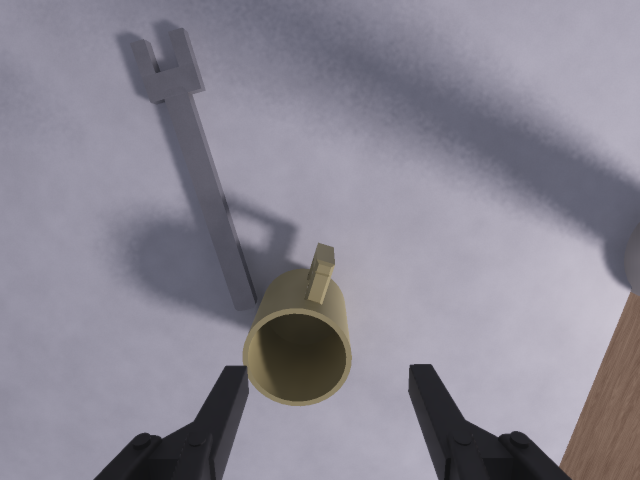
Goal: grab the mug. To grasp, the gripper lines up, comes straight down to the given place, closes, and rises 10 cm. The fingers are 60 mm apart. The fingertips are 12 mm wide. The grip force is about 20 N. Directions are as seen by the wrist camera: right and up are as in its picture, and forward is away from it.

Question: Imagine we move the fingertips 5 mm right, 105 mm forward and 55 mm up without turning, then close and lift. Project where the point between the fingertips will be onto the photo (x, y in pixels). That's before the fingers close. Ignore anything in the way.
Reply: [332, 235]

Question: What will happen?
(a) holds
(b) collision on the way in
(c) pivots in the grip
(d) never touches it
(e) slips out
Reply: d
